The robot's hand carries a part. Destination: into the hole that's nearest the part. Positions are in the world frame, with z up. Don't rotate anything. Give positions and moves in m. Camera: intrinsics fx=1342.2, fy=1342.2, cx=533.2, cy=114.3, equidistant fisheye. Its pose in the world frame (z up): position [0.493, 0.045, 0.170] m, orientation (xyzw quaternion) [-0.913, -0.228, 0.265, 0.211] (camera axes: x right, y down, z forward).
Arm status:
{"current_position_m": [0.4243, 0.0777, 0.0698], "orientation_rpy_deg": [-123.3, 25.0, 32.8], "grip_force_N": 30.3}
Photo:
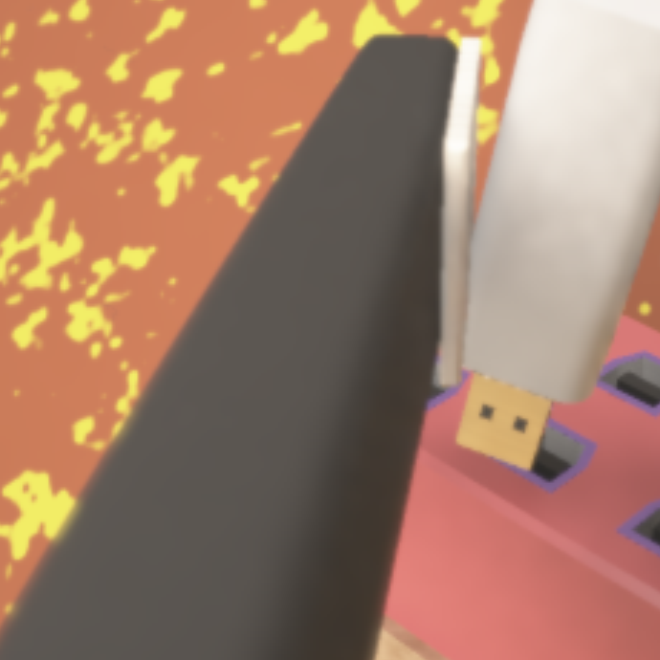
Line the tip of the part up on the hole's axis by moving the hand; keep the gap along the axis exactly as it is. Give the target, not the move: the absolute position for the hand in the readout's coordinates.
[0.4250, 0.0824, 0.0658]
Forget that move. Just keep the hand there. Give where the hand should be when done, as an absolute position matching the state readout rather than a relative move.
[0.4243, 0.0777, 0.0698]
